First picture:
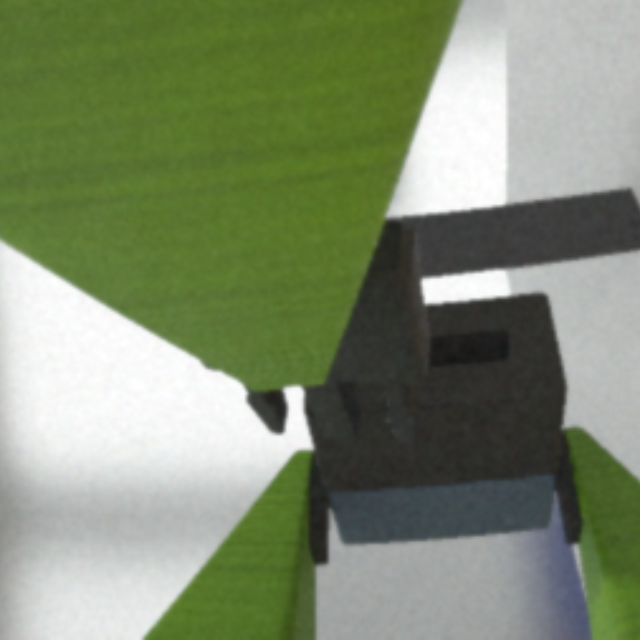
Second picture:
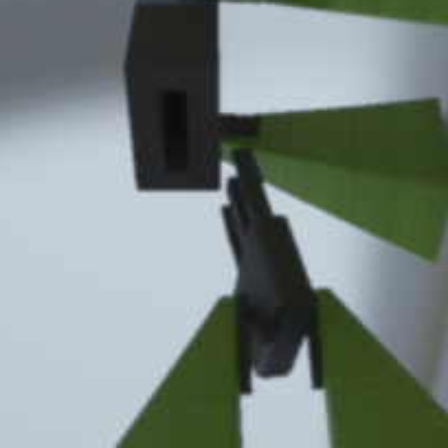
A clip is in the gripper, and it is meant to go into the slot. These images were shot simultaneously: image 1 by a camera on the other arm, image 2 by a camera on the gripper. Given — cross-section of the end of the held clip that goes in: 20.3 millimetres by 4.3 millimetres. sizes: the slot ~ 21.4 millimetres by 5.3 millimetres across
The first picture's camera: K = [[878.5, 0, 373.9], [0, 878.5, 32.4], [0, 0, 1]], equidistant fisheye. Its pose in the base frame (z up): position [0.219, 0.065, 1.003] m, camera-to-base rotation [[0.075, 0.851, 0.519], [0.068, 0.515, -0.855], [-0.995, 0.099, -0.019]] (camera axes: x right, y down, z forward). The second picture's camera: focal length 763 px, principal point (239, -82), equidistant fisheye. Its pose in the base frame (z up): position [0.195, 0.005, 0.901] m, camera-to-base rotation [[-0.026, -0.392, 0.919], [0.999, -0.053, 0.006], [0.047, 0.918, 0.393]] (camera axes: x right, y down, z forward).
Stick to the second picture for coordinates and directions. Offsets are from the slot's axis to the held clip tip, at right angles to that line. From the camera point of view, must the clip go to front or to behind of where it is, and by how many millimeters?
To front, 11 mm
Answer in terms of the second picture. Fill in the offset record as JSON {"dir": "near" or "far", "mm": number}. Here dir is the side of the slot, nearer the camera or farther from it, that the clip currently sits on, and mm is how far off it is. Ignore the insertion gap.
{"dir": "far", "mm": 11}
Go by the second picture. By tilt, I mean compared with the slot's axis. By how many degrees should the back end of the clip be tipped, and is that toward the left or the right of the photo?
11°, toward the left.
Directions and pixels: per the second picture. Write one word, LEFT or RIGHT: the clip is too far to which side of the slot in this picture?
RIGHT
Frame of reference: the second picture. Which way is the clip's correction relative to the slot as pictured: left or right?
Left
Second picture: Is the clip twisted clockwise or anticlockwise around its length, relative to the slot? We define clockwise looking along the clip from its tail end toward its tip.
Clockwise
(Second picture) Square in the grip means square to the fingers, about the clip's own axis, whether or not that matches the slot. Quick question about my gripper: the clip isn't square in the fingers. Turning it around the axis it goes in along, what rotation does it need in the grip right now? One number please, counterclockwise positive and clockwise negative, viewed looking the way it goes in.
13°
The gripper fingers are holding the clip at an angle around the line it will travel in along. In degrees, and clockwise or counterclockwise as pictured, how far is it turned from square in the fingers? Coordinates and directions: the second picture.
13 degrees, clockwise
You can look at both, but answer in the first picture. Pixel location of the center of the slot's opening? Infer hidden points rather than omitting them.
(431, 351)
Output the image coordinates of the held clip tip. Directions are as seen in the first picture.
(342, 424)
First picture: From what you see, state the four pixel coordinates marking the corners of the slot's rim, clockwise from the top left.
(352, 342), (507, 329), (512, 359), (352, 373)
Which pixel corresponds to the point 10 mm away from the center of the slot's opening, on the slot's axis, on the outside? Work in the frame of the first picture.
(427, 304)
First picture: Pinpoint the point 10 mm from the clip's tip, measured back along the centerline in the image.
(330, 392)
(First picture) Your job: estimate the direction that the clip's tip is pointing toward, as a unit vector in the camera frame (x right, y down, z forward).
[0.12, 0.74, 0.67]
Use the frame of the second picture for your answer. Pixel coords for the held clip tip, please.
(235, 180)
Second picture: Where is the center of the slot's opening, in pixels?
(174, 132)
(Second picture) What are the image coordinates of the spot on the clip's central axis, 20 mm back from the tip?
(257, 253)
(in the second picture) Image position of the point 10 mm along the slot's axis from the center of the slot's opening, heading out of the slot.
(172, 166)
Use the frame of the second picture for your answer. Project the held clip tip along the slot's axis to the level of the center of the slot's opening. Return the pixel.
(235, 174)
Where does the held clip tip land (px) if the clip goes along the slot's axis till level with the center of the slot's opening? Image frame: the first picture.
(344, 431)
